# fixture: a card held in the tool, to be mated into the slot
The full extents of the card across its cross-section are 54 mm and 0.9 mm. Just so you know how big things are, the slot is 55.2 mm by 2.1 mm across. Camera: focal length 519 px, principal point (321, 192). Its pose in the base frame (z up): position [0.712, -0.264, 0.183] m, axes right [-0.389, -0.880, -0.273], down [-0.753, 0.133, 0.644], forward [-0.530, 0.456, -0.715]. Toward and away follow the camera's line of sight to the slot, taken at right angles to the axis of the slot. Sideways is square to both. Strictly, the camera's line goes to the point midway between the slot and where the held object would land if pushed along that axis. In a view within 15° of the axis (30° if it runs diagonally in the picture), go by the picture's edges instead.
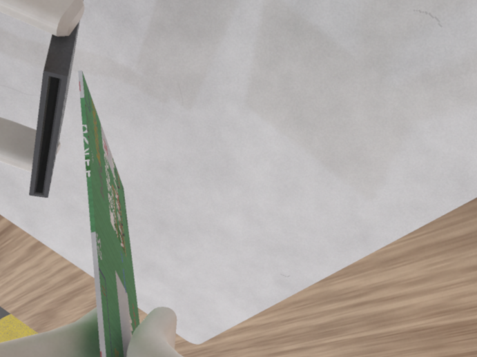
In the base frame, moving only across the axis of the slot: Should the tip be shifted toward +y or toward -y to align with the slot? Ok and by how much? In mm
+y, 19.8 mm
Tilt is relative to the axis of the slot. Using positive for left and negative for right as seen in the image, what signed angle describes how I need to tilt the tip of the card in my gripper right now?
-10°
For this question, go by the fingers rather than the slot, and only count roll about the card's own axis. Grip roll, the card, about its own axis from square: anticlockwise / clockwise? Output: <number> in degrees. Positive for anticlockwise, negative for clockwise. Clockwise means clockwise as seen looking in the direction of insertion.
1
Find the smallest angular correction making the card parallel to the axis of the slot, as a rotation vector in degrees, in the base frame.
[-6, 8, 0]
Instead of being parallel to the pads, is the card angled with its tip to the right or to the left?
left
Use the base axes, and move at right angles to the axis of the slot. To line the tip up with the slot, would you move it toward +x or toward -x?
+x
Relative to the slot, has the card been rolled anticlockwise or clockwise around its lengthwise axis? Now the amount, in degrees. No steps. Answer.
anticlockwise, 20 degrees
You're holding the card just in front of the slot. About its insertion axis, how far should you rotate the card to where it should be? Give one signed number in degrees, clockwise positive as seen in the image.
+20°
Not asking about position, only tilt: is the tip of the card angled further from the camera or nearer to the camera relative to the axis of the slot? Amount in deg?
0 degrees
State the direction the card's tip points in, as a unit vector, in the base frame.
[0.49, 0.35, -0.80]
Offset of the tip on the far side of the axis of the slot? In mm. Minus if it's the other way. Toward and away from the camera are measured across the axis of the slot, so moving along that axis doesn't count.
-14.6
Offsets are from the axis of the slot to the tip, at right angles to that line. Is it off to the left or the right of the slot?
right
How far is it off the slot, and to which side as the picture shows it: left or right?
14.8 mm to the right
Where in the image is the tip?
(104, 138)
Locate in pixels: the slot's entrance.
(46, 143)
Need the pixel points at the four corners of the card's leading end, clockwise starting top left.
(79, 74), (83, 73), (122, 185), (120, 186)
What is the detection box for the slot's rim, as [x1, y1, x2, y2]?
[35, 78, 59, 193]
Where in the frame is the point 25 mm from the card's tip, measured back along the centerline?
(112, 213)
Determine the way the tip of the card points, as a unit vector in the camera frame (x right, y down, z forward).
[-0.28, -0.84, 0.47]
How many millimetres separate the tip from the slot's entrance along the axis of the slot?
6.0 mm
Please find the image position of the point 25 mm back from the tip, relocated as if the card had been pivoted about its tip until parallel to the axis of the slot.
(94, 212)
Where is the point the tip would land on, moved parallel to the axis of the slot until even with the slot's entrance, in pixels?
(106, 122)
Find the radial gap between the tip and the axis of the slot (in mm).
20.8 mm
